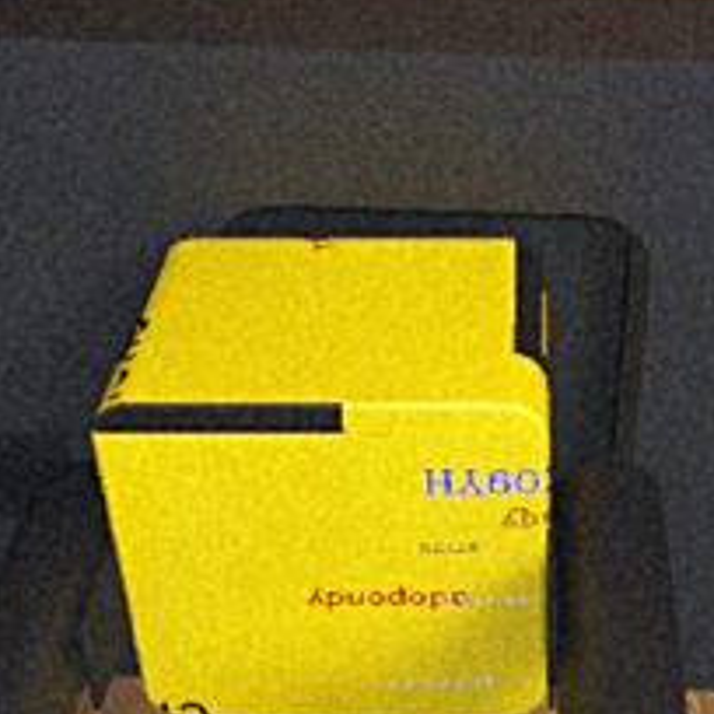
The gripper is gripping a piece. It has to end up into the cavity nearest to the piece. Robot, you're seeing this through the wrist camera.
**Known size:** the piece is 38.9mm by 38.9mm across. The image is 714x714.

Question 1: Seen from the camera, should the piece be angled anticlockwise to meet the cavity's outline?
No
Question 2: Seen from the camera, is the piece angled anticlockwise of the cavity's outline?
Yes
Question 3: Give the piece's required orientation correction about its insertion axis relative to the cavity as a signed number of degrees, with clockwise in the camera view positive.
2°
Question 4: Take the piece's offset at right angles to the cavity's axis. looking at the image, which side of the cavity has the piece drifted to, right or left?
left
